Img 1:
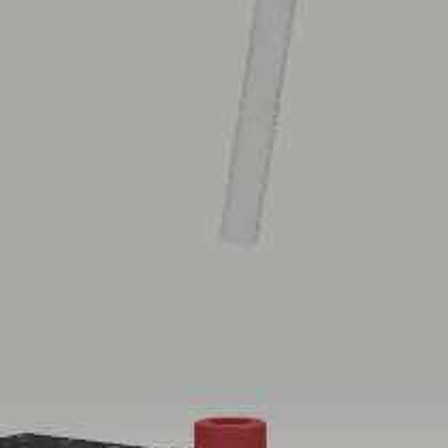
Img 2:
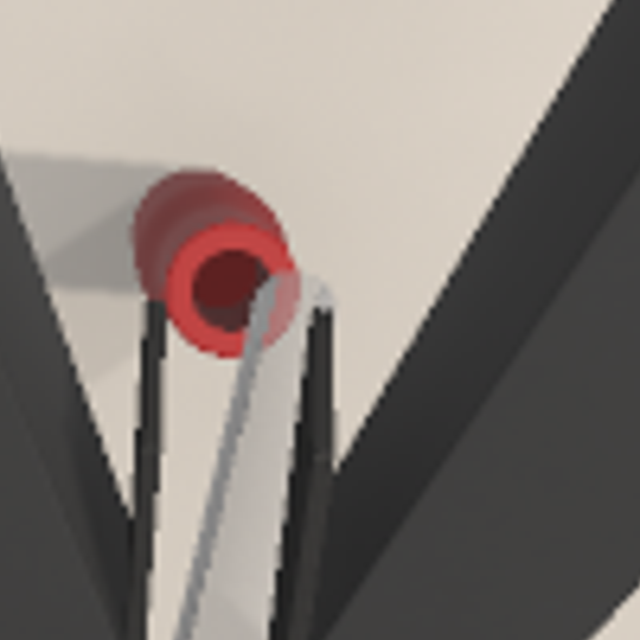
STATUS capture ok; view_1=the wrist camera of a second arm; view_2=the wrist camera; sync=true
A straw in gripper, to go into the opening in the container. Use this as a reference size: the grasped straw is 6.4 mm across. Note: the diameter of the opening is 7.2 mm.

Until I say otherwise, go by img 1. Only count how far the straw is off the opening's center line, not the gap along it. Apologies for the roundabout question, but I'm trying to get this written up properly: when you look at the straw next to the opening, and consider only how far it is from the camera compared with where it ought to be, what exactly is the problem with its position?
It's too far from the camera
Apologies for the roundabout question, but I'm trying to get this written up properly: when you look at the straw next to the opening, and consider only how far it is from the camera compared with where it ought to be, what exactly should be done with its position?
Move it closer to the camera
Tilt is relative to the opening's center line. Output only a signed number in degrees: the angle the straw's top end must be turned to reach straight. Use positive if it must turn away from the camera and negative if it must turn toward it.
13.8
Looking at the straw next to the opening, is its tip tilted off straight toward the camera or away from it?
Its tip is tilted off away from the camera.
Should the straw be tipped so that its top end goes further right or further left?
left
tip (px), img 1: (238, 240)
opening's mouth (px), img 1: (230, 421)
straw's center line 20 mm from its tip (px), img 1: (256, 123)
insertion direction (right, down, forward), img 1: [0.01, 1.00, 0.04]
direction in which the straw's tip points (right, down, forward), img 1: [-0.15, 0.95, 0.27]
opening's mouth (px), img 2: (232, 290)
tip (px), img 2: (294, 309)
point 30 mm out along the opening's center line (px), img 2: (248, 315)
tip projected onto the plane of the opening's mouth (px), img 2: (273, 285)
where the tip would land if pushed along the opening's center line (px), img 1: (239, 418)
